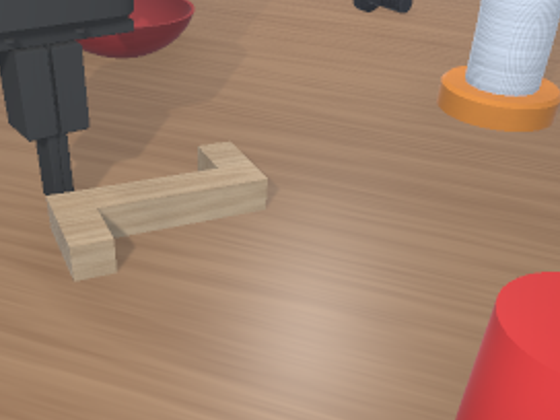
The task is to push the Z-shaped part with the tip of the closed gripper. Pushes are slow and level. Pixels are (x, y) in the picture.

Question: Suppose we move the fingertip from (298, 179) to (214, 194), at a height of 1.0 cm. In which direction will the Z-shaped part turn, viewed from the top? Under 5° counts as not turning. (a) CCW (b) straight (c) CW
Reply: b
